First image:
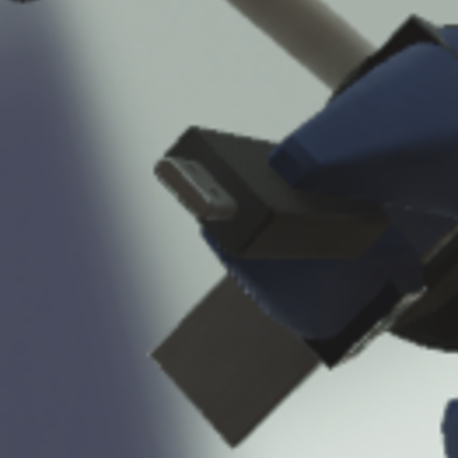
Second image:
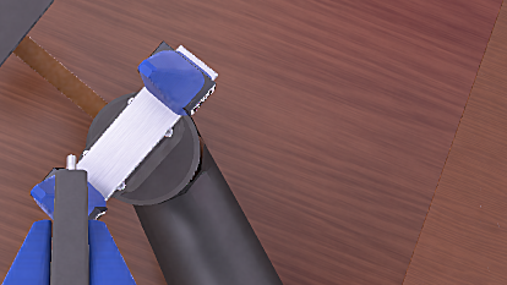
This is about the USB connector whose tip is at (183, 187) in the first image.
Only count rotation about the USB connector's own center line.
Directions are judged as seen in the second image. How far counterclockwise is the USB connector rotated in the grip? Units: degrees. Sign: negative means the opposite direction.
-1
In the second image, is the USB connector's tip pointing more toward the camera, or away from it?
Away
